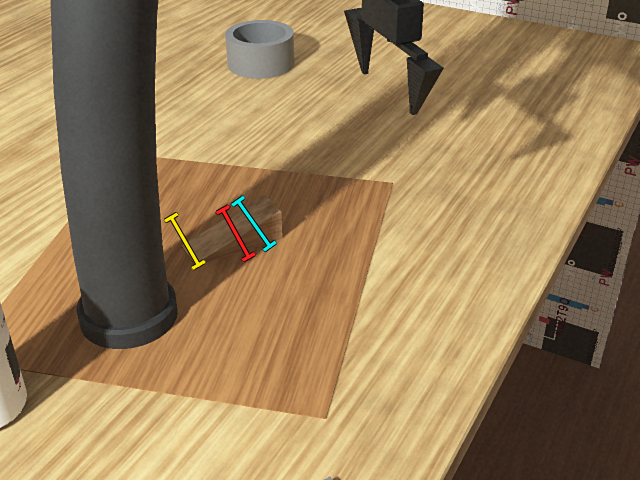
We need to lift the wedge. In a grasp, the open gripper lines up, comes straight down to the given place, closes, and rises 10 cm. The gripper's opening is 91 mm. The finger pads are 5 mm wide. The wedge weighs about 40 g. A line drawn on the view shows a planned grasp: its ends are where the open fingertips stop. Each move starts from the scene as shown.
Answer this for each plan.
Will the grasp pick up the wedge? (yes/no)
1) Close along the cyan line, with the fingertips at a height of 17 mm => yes
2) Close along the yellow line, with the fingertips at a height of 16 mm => no
